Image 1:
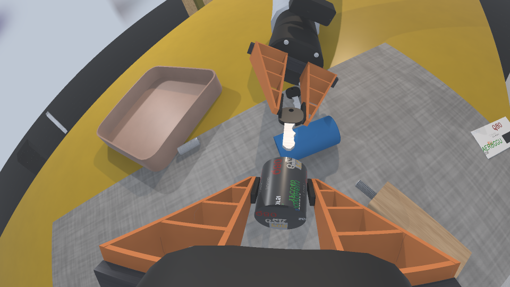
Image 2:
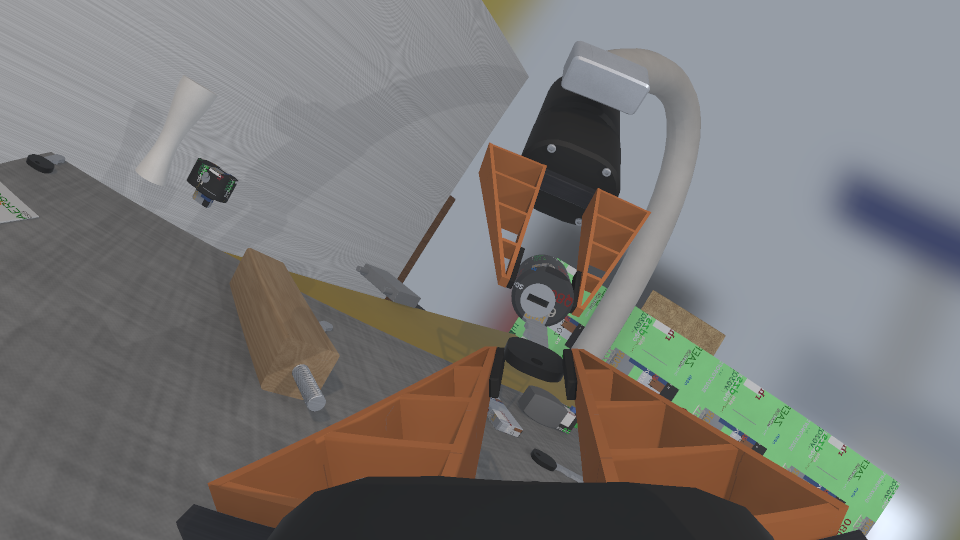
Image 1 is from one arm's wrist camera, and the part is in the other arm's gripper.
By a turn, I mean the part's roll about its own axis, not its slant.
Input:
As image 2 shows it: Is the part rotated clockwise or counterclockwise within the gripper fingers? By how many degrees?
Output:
Clockwise, 22°
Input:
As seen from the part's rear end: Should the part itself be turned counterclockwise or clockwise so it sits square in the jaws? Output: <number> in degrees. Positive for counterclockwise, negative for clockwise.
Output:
22
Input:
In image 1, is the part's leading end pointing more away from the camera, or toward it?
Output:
Toward
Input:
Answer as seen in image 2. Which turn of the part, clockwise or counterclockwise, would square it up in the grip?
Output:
Counterclockwise
